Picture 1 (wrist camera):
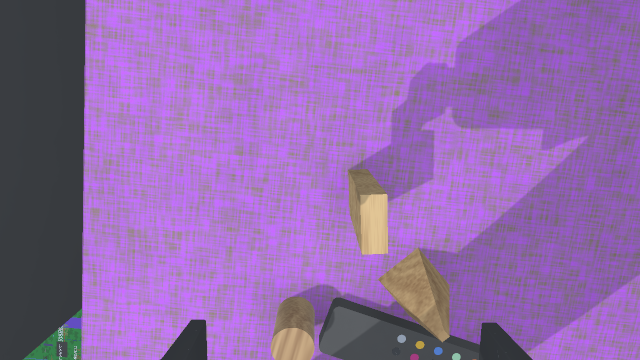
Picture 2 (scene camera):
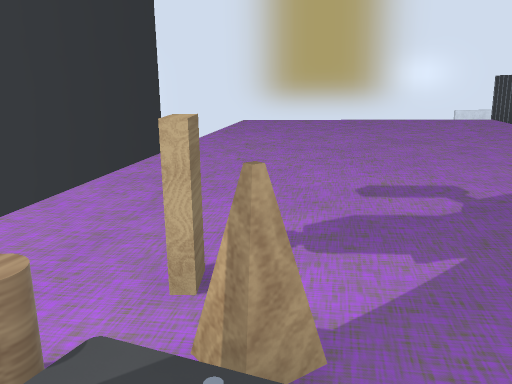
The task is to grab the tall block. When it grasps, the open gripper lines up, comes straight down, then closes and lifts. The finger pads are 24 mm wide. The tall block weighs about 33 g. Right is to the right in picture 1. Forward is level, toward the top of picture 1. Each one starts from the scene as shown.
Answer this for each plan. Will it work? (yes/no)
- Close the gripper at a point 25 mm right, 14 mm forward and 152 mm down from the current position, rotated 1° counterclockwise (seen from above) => yes
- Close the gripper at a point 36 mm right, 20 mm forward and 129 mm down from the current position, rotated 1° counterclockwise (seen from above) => yes
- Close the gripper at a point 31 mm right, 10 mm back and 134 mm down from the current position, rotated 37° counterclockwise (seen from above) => no
